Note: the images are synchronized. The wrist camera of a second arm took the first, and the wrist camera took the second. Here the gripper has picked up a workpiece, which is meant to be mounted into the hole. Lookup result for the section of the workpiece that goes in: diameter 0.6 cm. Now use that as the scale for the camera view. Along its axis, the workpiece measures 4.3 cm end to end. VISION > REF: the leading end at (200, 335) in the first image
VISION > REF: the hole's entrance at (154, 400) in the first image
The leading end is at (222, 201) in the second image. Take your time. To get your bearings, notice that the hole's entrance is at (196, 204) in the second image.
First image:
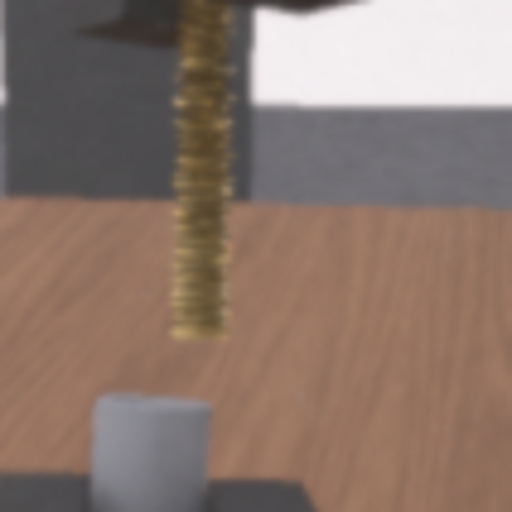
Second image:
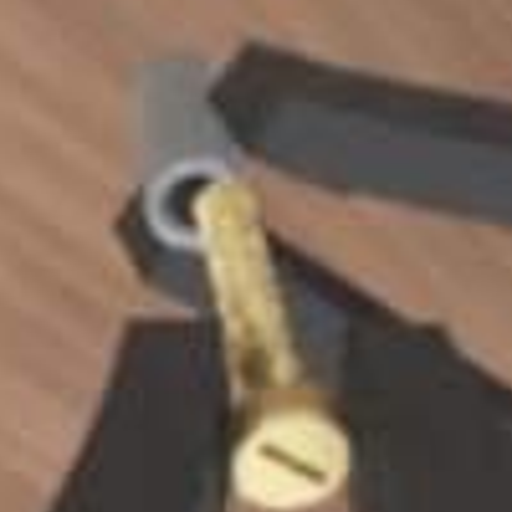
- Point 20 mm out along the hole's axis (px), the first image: (168, 200)
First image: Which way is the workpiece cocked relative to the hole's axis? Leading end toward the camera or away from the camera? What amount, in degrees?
7° away
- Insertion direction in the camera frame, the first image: [-0.05, 0.99, 0.13]
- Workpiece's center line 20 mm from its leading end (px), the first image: (203, 132)
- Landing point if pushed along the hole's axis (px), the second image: (217, 176)
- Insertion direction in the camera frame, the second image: [-0.02, -0.48, 0.88]
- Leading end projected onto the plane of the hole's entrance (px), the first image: (195, 402)
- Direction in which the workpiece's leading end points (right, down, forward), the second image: [-0.09, -0.59, 0.80]
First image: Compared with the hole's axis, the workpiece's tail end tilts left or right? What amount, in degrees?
3° left
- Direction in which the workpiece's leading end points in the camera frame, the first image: [0.02, 0.97, 0.25]
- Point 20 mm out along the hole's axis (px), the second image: (210, 286)
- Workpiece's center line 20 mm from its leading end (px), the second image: (251, 309)
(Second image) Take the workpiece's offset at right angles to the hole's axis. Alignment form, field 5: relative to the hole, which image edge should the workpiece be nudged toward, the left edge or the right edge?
Left edge
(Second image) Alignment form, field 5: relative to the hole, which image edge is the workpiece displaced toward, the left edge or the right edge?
Right edge
